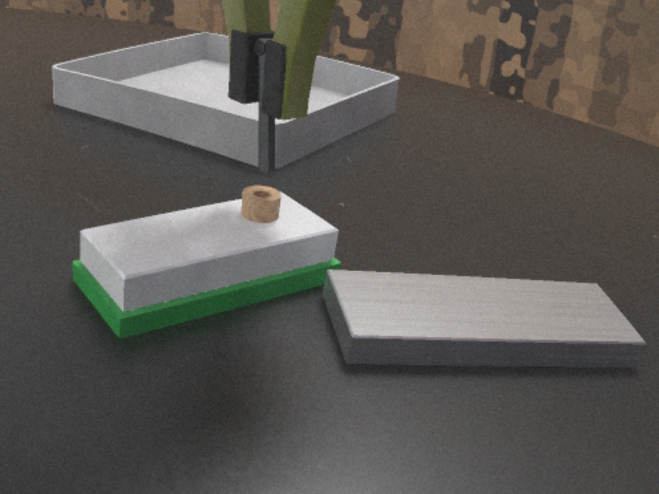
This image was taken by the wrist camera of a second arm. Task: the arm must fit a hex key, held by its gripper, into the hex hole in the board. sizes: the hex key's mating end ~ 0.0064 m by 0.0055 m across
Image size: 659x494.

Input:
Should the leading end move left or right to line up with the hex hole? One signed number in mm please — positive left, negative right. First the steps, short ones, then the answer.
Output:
Leading end at x=266, y=171, hex hole at x=262, y=193
Gap along the axis ≈ 8.3 mm
Pushed straight in, it lands at x=264, y=192
Its miss has a component of 2.3 px right
Scale that way ≈ 2.71 px/mm
Offset = 2.3 / 2.71 = 0.8 mm
Final answer: 0.8
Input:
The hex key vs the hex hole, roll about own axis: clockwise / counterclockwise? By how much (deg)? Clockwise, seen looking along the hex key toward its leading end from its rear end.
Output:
Hard to tell from this view: probably between 23° clockwise and 13° counterclockwise. I'd look again from closer, or from another side.
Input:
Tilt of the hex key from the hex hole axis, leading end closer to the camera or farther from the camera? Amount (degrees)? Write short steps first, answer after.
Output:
Leading end at x=266, y=171
30 mm back along its center line: x=266, y=88
If it were straight, that would be at x=273, y=91
The difference has a component of 4.0 px farther from the camera
At about 0.73 px/mm, that's 4.0 / 0.73 = 5.5 mm
Its rear end leans asin(5.5 / 30) = 11° that way, so its leading end points closer to the camera
Final answer: closer, 11°
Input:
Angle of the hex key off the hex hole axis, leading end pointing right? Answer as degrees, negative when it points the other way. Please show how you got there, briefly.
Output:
Leading end at x=266, y=171
30 mm back along its center line: x=266, y=88
If it were straight, that would be at x=273, y=91
The difference has a component of 7.5 px left
At about 2.85 px/mm, that's 7.5 / 2.85 = 2.6 mm
Its rear end leans asin(2.6 / 30) = 5° that way, so its leading end points right
Final answer: 5
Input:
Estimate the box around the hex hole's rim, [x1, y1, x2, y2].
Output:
[253, 189, 270, 197]
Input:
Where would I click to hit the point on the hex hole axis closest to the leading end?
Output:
x=264, y=172
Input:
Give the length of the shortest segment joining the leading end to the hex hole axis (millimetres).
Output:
1.4 mm
